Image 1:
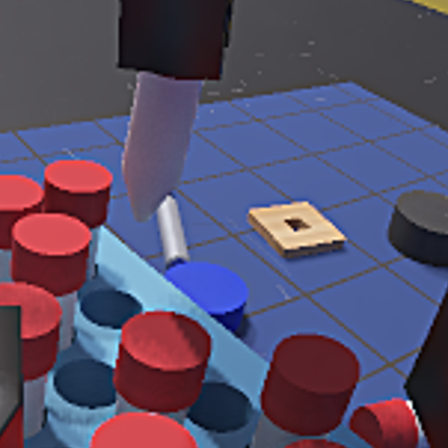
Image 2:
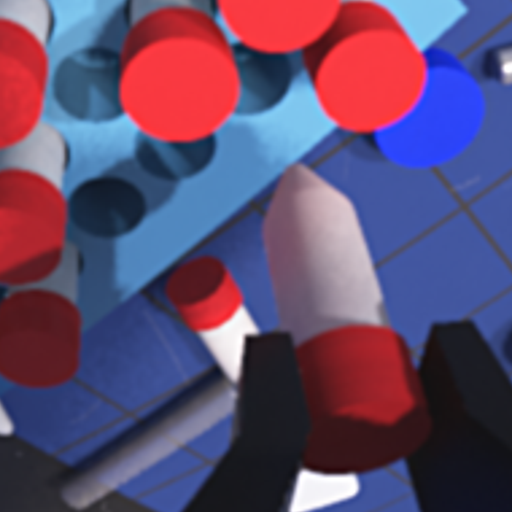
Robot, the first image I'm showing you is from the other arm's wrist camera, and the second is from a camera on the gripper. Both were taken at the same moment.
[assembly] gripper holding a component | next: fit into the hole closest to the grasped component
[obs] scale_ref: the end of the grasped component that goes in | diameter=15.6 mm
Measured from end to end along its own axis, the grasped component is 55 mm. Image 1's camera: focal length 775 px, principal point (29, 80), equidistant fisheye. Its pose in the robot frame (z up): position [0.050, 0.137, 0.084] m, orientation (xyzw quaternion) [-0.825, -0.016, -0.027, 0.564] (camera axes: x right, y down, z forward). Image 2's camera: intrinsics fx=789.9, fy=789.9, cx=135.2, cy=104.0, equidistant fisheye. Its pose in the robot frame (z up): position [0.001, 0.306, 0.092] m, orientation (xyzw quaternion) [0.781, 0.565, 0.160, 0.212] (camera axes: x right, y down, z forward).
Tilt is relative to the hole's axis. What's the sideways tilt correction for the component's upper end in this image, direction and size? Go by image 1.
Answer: Left, 3°
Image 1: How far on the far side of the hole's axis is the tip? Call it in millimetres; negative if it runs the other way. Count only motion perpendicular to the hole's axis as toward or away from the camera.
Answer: 4.2
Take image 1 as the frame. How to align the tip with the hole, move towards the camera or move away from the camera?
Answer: Towards
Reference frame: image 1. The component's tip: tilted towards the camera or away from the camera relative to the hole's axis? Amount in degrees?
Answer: 0 deg
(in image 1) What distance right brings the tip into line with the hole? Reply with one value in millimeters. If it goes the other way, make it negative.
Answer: -4.1
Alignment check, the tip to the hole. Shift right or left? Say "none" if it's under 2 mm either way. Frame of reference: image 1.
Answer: Left
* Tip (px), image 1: (141, 218)
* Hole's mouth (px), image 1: (111, 308)
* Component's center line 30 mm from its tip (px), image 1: (163, 114)
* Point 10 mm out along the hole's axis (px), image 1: (116, 279)
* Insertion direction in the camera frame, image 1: [-0.06, 0.93, 0.36]
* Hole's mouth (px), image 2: (250, 78)
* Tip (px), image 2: (294, 171)
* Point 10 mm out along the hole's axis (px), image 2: (256, 103)
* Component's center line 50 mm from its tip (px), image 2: (354, 408)
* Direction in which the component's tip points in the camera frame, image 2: [-0.01, -0.56, 0.83]
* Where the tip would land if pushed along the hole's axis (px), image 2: (270, 93)
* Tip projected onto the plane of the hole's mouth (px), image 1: (127, 301)
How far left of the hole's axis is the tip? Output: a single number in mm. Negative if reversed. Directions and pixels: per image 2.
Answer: -3.2
